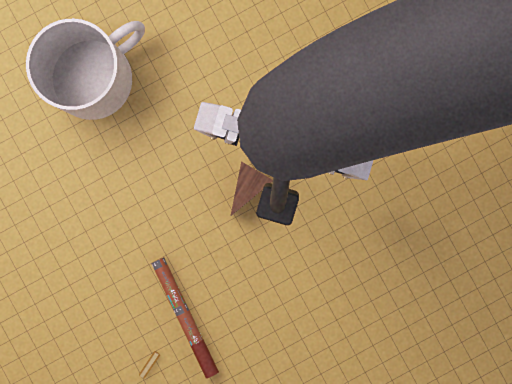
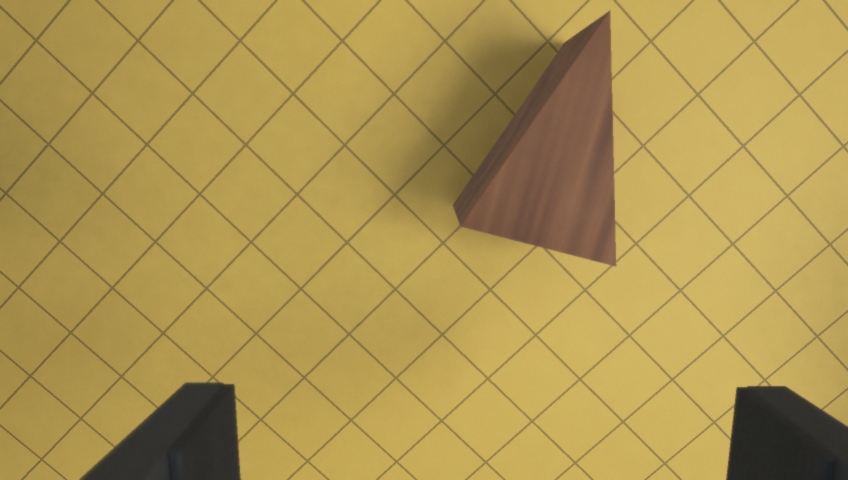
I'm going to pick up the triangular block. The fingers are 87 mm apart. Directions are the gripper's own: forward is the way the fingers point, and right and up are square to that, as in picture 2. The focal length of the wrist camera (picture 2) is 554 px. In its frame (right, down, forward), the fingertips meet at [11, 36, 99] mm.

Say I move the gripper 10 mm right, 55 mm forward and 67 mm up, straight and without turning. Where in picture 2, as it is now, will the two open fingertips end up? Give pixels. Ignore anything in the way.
[335, 83] and [679, 84]

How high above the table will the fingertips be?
31 mm

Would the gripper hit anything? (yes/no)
no

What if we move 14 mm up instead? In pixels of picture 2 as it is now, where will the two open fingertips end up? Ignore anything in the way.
[234, 366] and [737, 368]
